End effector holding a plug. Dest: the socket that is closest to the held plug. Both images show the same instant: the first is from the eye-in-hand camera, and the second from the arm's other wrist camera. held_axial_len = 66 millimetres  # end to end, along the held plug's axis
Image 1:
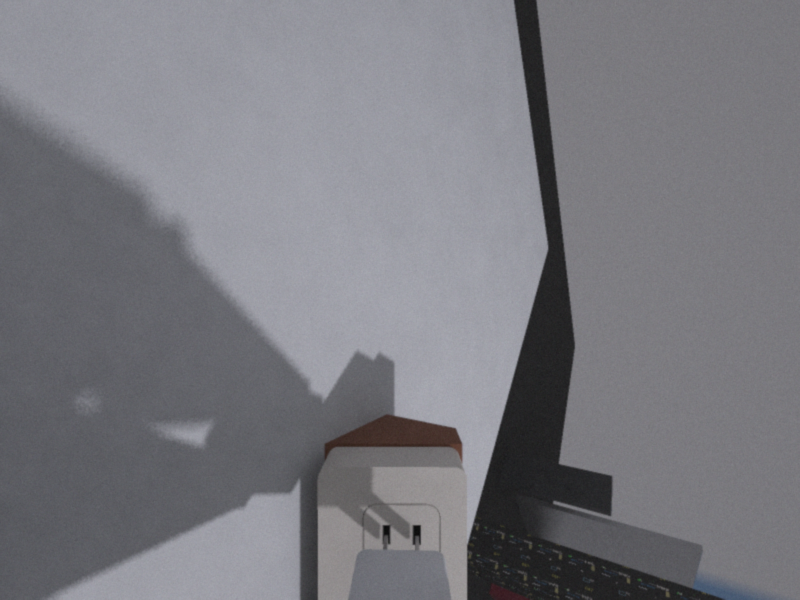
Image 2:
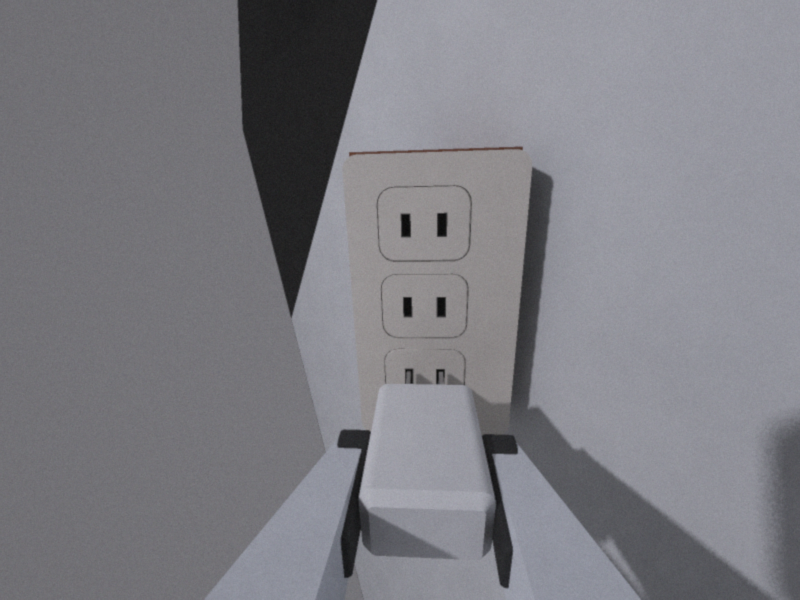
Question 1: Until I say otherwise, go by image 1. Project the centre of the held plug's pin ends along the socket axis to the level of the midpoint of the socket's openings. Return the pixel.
(401, 538)
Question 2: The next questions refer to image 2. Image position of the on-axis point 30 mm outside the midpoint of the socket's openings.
(424, 426)
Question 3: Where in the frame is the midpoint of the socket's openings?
(424, 377)
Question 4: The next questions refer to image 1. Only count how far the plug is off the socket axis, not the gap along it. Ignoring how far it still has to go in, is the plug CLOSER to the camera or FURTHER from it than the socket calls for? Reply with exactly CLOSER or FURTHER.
FURTHER
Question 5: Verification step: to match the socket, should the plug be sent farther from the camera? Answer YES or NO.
NO
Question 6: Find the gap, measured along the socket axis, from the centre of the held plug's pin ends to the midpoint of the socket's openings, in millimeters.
2.6
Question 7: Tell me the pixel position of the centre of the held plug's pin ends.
(401, 542)
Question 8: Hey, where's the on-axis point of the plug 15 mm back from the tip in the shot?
(400, 569)
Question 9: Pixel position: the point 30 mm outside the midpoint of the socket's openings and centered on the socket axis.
(401, 592)
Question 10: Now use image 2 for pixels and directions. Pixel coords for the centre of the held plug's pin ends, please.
(424, 377)
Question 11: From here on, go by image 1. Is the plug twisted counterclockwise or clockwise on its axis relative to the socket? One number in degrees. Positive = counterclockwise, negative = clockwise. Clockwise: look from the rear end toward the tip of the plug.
-1
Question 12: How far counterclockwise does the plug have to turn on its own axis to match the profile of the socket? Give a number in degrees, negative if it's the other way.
1
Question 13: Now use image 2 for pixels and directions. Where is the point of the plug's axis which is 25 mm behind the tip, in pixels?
(425, 419)
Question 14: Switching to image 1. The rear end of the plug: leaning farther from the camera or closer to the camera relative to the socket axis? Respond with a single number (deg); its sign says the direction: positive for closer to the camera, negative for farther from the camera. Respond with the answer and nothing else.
1
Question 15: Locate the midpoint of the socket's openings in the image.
(401, 534)
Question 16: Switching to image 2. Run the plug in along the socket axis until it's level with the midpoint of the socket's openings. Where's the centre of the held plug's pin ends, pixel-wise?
(424, 374)
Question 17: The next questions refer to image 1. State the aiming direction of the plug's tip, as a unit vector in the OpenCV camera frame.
[0.02, 0.01, 1.00]
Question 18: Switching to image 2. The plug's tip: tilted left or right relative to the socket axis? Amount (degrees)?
1° left
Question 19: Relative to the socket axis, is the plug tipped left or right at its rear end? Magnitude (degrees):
1° right
